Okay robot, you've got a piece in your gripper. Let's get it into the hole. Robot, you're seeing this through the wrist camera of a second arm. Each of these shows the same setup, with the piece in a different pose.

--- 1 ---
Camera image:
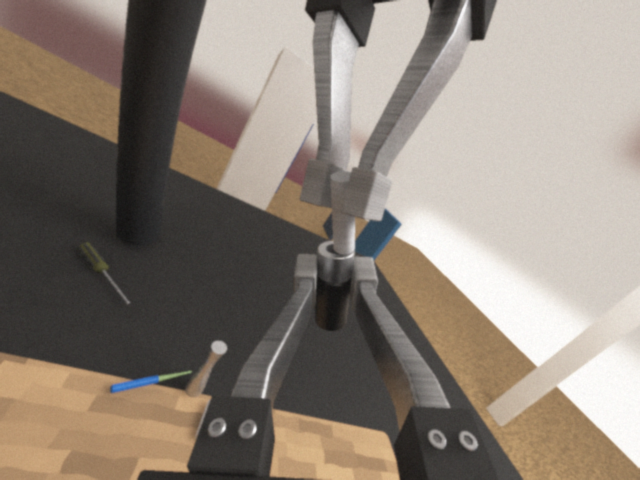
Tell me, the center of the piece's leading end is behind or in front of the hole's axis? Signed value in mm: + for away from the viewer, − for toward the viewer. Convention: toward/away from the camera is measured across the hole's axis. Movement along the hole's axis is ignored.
-2
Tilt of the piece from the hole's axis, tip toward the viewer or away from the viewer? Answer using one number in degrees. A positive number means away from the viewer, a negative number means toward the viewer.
10.9
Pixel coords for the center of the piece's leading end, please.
(344, 247)
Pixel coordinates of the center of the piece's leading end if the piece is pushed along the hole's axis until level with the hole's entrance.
(343, 251)
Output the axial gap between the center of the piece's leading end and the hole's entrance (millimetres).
3 mm

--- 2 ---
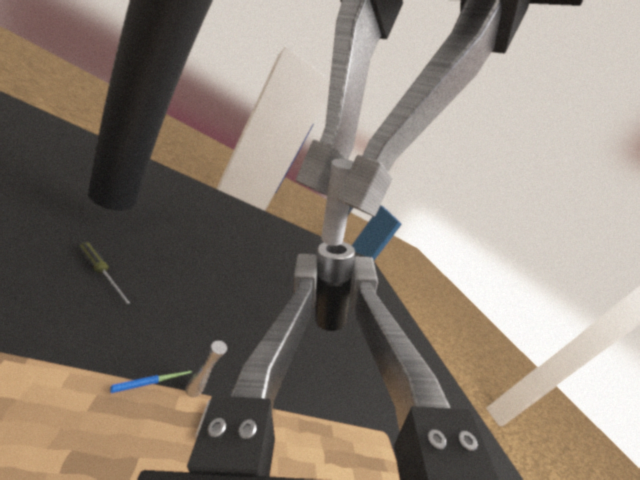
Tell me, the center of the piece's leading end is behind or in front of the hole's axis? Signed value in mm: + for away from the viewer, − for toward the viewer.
-5
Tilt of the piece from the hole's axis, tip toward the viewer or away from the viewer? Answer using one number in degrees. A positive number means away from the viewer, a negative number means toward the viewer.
9.7
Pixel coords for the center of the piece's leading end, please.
(332, 238)
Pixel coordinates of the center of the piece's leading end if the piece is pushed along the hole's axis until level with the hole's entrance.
(331, 252)
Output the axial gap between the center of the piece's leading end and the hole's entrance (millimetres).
8 mm

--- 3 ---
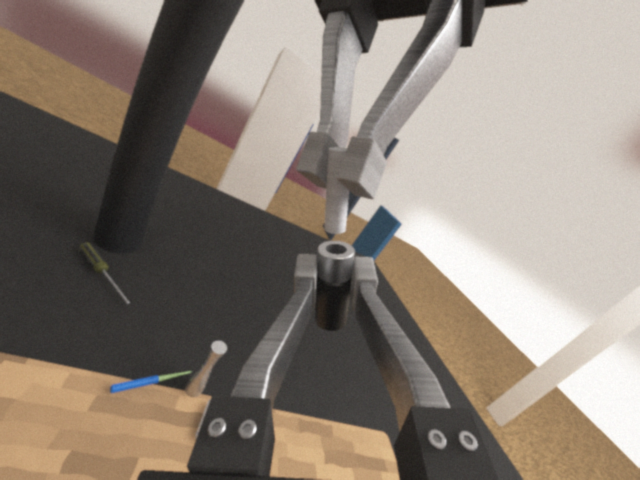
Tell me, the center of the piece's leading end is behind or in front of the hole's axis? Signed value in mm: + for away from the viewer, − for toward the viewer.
0
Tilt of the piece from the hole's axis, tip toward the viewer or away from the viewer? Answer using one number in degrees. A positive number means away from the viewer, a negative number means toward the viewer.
0.0
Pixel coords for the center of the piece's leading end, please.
(334, 229)
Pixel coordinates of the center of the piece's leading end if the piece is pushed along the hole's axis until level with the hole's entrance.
(333, 248)
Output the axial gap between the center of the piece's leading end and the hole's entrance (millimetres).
11 mm

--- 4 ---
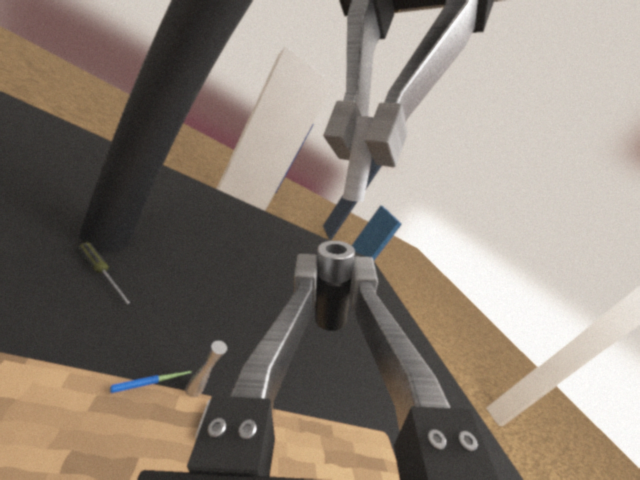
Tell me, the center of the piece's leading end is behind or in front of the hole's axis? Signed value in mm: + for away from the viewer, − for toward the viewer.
10
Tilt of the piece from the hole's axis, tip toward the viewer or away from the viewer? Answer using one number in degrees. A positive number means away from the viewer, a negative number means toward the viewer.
-9.3
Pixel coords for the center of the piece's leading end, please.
(352, 199)
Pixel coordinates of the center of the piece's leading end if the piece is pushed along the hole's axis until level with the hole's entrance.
(348, 241)
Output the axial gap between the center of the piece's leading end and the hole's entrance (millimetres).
24 mm

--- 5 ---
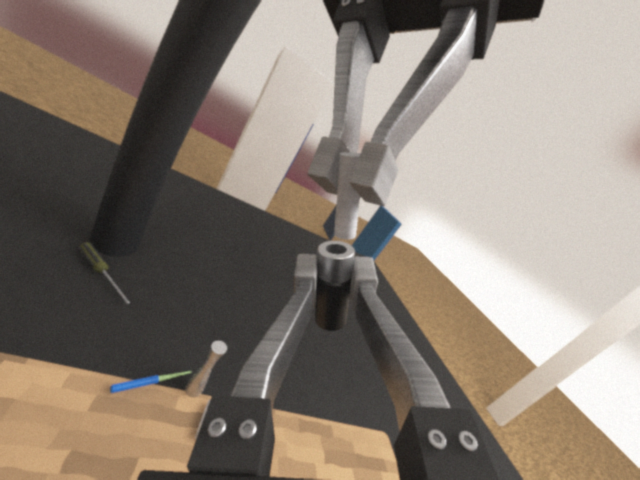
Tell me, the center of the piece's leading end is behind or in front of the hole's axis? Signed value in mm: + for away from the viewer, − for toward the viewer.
-2
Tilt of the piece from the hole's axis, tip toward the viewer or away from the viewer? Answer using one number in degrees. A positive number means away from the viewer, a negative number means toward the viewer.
0.0
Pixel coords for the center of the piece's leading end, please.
(344, 234)
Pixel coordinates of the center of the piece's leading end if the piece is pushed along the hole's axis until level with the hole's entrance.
(343, 251)
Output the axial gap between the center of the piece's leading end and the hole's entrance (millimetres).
9 mm

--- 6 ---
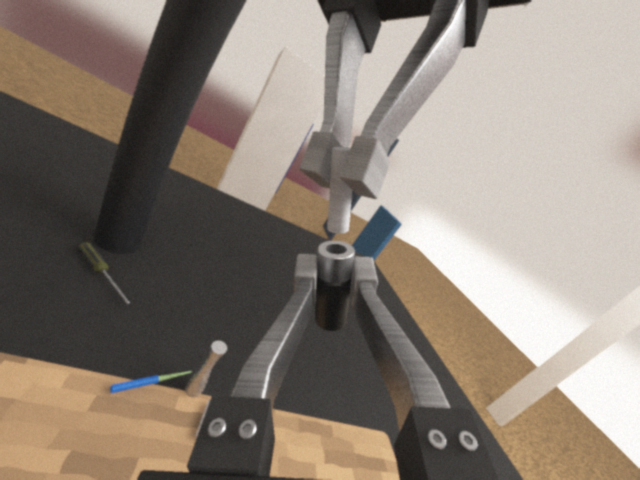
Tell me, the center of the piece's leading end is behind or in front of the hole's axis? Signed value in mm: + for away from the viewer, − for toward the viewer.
0
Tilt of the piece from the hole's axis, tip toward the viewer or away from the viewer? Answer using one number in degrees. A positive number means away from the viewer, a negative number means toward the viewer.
0.0
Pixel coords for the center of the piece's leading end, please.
(337, 228)
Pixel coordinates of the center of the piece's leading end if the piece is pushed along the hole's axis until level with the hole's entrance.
(336, 248)
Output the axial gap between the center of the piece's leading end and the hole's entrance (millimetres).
11 mm

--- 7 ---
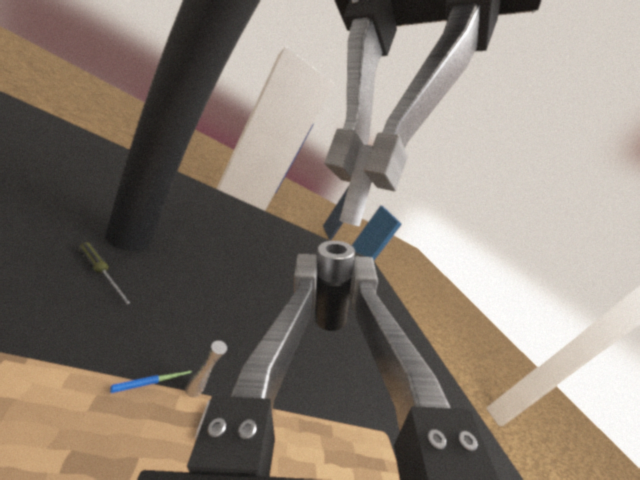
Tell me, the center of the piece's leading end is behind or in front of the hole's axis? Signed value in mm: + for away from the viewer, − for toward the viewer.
6
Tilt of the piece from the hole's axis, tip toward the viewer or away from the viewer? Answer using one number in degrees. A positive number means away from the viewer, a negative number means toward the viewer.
-17.5
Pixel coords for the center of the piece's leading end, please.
(349, 222)
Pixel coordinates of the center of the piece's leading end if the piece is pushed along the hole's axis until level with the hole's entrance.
(347, 244)
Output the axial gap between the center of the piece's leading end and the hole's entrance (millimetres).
12 mm

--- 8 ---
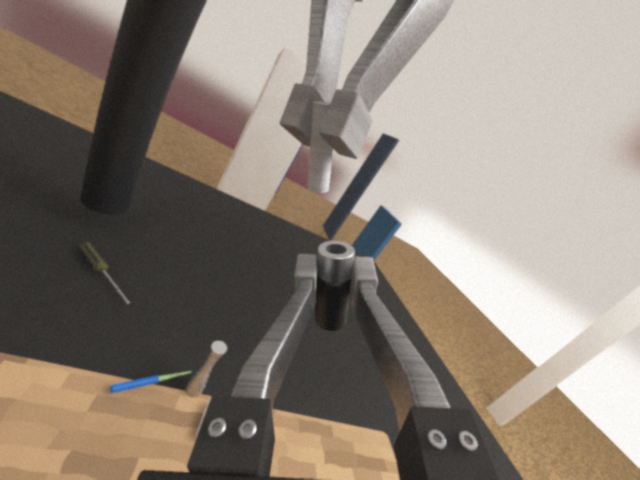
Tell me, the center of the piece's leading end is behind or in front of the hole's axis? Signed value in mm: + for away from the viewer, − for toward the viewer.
9
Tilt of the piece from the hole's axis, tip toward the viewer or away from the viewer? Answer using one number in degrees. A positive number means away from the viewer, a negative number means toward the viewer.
5.6
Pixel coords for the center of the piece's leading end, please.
(317, 188)
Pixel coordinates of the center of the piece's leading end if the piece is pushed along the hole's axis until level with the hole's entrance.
(315, 239)
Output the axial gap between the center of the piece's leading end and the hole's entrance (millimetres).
28 mm
